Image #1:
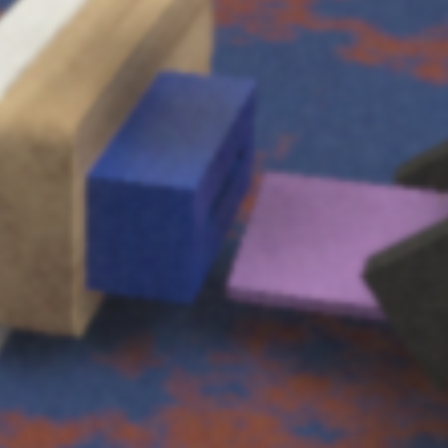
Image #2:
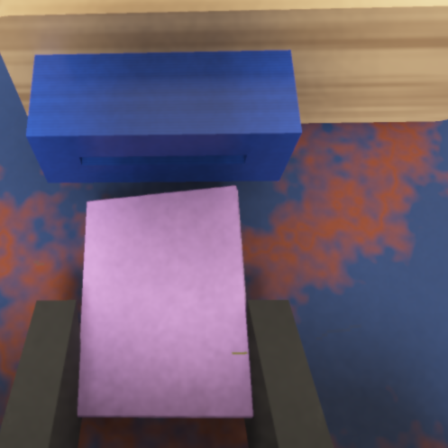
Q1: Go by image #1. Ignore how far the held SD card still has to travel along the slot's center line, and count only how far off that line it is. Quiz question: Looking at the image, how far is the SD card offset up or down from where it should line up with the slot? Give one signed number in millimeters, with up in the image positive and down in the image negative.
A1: -6 mm
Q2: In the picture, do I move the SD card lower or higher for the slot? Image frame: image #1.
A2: Move it higher in the picture.
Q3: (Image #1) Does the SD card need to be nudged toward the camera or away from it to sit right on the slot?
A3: Toward it
